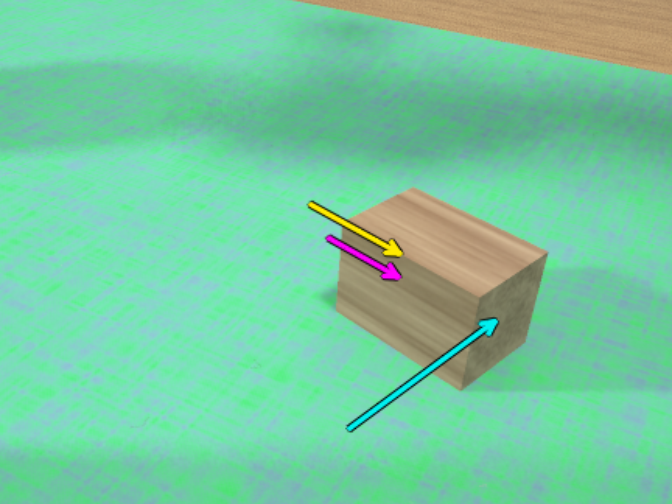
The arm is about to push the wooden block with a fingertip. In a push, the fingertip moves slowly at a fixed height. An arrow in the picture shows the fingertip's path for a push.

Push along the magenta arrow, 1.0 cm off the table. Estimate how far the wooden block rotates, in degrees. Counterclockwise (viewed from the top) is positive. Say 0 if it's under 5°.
0
